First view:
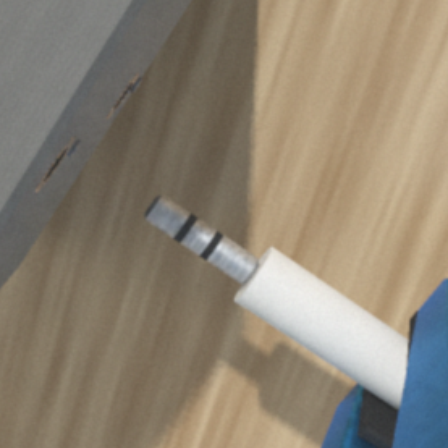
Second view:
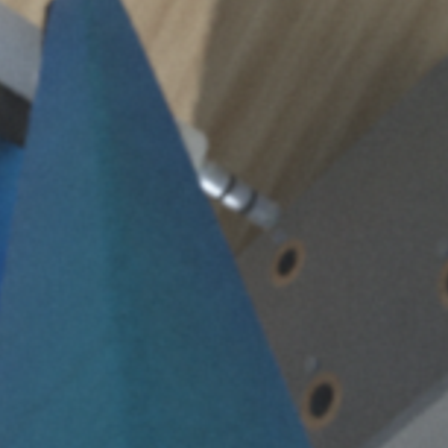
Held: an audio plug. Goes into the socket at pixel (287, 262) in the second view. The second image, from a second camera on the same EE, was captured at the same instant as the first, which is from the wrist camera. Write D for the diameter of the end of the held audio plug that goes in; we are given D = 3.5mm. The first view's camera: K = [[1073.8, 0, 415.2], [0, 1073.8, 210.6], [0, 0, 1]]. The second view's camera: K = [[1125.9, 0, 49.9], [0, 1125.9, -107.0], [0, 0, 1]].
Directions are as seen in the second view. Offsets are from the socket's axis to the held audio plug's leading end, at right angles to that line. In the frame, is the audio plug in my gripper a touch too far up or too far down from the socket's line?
up

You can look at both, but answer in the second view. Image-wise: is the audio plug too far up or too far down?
Too far up

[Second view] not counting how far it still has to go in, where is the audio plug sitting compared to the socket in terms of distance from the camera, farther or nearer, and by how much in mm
nearer, 7.6 mm

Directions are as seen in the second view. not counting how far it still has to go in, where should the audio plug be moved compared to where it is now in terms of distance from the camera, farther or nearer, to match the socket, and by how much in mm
farther, 7.6 mm

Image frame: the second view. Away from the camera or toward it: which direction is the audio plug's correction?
Away from the camera.
